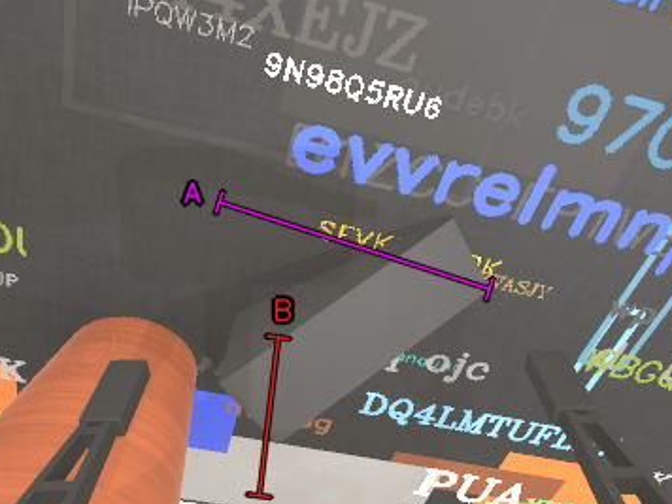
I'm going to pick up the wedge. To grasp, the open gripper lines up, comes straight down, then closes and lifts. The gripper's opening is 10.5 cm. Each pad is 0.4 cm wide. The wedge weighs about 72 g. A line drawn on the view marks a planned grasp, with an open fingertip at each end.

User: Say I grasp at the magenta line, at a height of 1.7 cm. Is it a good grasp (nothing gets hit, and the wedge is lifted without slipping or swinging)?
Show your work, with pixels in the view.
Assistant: Open fingertips: (219, 202) and (489, 289)
Way in: clear.
Between the pads: nothing. They close 0.6 cm short of it.
Answer: No.
